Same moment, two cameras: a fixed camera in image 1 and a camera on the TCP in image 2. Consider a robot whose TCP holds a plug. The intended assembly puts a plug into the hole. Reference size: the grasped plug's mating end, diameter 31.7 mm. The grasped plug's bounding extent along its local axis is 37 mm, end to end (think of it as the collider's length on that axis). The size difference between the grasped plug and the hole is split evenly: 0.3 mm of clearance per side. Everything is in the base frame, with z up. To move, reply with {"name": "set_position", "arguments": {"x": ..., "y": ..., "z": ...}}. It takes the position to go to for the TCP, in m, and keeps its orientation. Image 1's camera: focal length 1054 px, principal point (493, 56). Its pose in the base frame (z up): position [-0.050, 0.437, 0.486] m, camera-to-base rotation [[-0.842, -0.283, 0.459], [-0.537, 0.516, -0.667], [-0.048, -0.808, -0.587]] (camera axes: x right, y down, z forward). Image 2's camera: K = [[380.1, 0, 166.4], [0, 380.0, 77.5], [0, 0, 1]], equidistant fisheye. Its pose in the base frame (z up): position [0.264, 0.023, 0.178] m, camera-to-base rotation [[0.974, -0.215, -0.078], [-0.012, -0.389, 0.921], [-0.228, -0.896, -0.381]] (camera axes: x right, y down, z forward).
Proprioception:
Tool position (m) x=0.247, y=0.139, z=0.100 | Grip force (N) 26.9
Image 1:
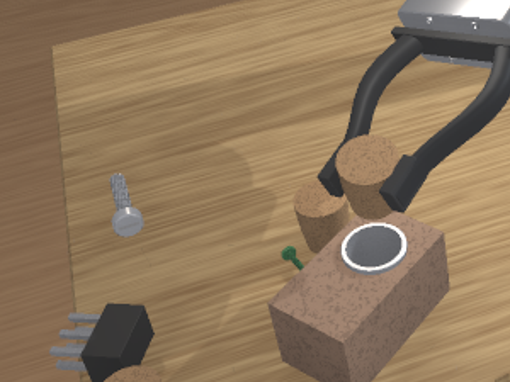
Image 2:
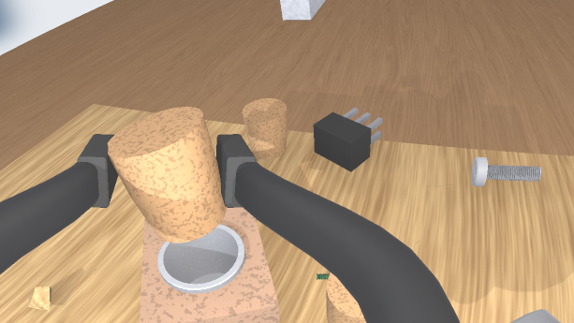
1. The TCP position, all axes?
x=0.247, y=0.139, z=0.100
